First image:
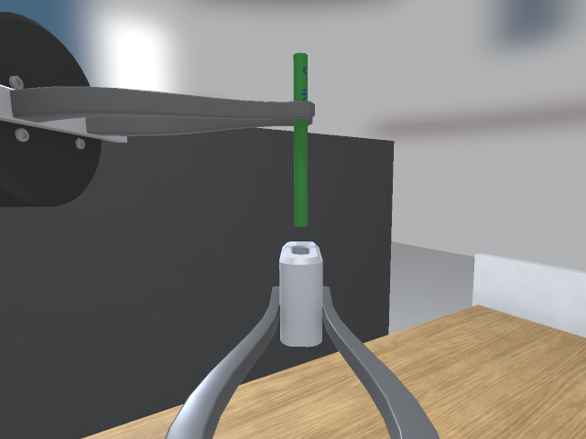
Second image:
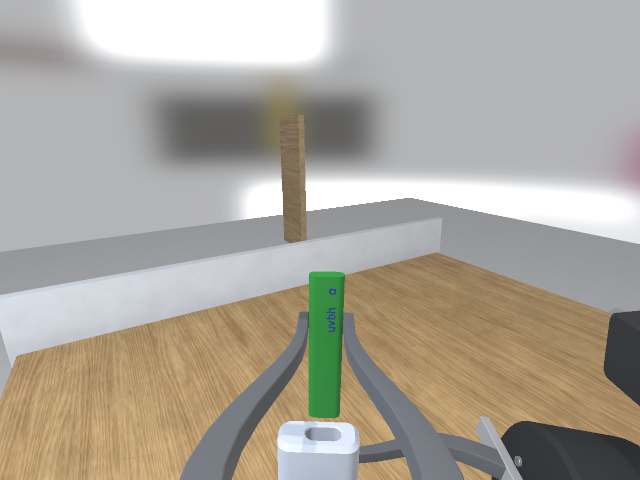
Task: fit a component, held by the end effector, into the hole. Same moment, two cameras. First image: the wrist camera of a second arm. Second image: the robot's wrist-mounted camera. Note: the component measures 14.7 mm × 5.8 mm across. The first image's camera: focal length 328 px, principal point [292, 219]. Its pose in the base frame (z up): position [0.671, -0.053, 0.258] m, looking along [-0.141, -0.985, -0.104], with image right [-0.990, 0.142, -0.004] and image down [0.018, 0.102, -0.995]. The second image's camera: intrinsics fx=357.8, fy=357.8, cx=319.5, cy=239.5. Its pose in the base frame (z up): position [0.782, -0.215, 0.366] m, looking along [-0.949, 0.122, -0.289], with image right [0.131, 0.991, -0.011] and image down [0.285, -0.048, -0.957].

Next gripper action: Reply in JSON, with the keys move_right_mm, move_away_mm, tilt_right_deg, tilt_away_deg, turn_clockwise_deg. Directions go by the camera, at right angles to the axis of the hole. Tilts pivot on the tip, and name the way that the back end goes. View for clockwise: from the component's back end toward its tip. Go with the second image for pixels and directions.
{"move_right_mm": 0.0, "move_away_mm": 0.0, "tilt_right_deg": 0, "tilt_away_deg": 0, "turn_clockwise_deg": 0}
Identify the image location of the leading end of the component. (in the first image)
[301, 224]
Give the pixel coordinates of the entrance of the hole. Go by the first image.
[301, 249]
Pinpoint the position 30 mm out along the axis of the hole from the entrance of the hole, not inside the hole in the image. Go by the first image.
[300, 182]
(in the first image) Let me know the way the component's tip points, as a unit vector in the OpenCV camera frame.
[0.01, 0.99, 0.13]
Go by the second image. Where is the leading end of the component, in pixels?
[324, 413]
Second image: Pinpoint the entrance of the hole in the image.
[323, 432]
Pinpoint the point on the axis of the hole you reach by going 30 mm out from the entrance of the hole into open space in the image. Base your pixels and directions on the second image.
[324, 379]
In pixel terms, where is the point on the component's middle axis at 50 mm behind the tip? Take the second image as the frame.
[326, 317]
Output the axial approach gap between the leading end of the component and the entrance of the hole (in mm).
11.5 mm
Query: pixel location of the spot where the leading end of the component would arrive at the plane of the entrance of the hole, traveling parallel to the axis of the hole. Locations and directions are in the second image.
[323, 432]
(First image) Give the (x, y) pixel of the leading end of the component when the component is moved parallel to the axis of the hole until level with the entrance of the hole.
[301, 249]
